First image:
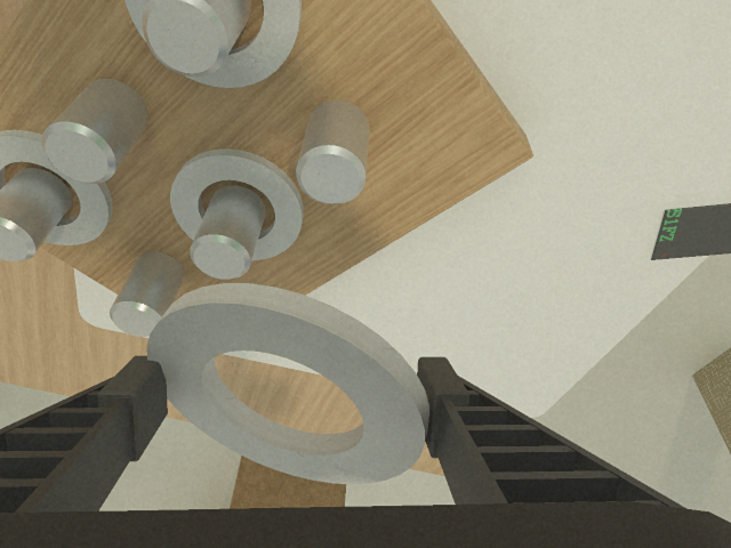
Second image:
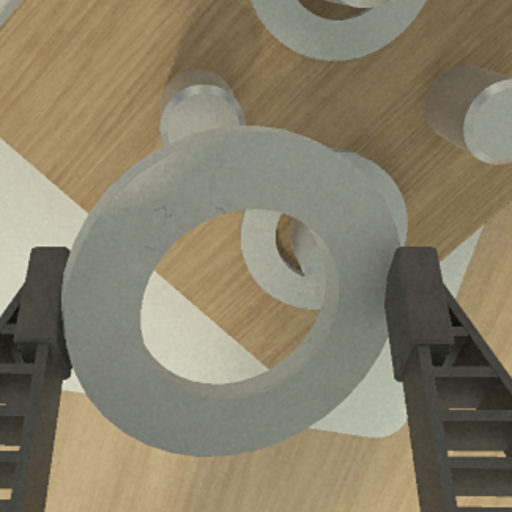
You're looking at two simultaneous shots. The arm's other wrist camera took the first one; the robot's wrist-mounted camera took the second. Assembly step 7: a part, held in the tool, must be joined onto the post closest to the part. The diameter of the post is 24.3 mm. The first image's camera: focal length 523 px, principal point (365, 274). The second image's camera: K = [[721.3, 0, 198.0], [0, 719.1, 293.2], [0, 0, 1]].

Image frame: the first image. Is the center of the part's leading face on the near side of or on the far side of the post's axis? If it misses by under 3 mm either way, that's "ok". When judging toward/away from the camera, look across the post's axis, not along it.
Near side

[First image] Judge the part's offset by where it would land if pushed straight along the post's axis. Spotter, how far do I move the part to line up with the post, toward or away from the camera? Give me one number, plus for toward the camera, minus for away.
-9.7 mm

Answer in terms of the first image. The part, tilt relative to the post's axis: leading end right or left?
Right

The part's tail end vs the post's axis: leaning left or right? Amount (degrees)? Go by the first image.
Left, 13°
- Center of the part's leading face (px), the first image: (291, 386)
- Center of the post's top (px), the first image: (330, 179)
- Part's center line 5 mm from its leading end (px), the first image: (281, 406)
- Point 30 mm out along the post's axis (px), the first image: (321, 235)
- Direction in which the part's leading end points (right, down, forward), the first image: [0.27, -0.66, 0.71]
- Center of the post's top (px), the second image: (203, 130)
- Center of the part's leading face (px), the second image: (233, 296)
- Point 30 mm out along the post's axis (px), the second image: (210, 155)
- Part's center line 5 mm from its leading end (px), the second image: (242, 308)
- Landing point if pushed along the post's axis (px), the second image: (204, 164)
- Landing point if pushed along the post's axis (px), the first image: (330, 154)

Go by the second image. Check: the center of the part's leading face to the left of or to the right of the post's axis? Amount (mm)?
Right, 0.2 mm

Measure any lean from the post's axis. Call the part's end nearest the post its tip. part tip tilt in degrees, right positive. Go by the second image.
-13

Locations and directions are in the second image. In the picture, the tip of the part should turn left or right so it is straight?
right
